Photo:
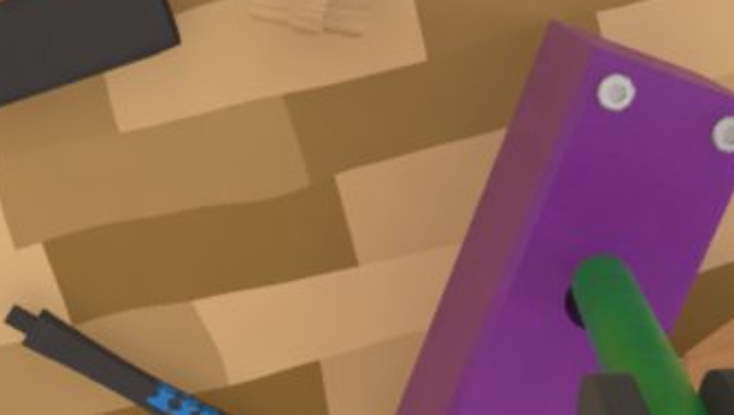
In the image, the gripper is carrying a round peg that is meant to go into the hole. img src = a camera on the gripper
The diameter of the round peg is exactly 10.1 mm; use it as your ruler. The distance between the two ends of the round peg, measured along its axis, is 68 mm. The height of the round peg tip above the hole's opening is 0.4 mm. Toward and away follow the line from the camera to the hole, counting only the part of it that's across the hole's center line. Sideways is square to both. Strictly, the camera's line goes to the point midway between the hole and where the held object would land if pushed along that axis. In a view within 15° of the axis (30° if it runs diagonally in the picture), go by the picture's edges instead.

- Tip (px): (602, 283)
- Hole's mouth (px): (595, 301)
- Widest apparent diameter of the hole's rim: 62 px
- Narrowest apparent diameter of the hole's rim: 58 px
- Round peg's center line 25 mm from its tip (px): (625, 334)
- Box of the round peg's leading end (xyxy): [571, 254, 632, 312]
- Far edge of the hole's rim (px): (610, 326)
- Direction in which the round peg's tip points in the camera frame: [0.04, -0.28, 0.96]
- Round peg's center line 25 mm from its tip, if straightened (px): (634, 334)
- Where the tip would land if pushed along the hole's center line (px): (601, 283)
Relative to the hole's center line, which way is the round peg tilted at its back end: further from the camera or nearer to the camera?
Nearer
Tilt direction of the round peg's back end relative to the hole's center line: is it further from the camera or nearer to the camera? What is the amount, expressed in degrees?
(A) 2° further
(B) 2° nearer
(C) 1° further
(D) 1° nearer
B
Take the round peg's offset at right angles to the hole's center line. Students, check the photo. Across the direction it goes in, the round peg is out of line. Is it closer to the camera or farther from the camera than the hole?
Closer
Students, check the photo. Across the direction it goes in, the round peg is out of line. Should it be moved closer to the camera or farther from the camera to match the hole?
Farther
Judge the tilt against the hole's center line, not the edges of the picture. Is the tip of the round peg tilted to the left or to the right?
The tip is tilted to the right.
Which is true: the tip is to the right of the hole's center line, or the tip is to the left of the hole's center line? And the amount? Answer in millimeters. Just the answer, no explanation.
2 mm right
